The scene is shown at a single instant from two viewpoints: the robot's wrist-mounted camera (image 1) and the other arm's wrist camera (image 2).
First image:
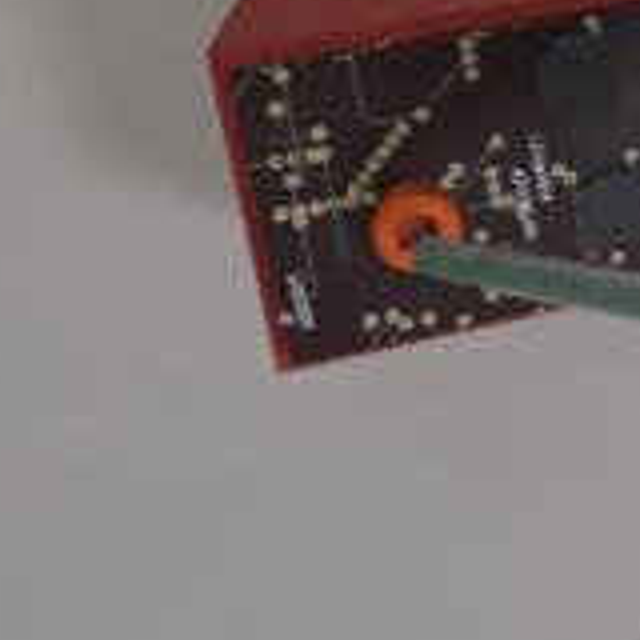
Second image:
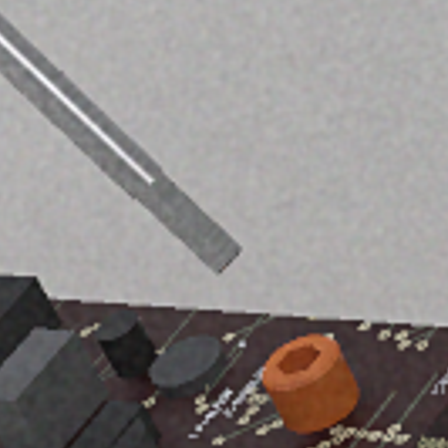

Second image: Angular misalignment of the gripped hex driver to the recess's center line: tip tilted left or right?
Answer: Right
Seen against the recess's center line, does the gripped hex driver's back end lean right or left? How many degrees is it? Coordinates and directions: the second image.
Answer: Left, 20°
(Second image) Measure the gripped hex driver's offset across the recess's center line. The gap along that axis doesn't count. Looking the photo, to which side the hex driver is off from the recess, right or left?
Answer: Left
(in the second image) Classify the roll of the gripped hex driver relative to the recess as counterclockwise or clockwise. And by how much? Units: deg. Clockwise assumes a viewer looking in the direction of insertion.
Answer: Clockwise, 5°
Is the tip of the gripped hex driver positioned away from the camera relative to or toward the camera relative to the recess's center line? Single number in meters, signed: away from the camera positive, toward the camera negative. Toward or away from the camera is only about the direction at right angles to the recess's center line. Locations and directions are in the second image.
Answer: 0.0000
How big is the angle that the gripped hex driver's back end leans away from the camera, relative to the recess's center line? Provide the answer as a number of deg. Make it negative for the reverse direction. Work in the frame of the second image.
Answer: 24
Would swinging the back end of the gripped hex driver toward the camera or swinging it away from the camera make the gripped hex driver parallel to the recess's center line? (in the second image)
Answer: Toward
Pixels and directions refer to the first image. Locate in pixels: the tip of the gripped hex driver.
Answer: (427, 255)
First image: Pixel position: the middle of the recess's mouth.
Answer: (417, 234)
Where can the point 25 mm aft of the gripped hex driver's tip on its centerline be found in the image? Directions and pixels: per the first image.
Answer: (597, 288)
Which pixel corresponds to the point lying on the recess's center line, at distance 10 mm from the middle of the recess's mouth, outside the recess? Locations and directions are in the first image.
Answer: (417, 263)
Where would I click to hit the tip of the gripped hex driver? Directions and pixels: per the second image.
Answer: (230, 262)
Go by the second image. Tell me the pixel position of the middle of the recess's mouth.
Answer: (298, 359)
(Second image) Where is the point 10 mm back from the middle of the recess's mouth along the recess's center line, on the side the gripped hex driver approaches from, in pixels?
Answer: (256, 274)
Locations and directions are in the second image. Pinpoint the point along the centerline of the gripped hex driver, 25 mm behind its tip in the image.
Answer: (23, 65)
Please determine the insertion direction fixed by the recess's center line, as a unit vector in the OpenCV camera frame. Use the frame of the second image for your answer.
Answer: [0.43, 0.70, 0.58]
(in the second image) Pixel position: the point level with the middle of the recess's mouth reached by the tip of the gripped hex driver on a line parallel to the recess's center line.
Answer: (282, 367)
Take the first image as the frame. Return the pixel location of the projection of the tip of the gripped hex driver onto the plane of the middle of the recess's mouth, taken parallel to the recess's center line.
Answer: (427, 219)
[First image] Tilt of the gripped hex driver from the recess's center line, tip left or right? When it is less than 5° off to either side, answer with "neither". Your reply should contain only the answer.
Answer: Left
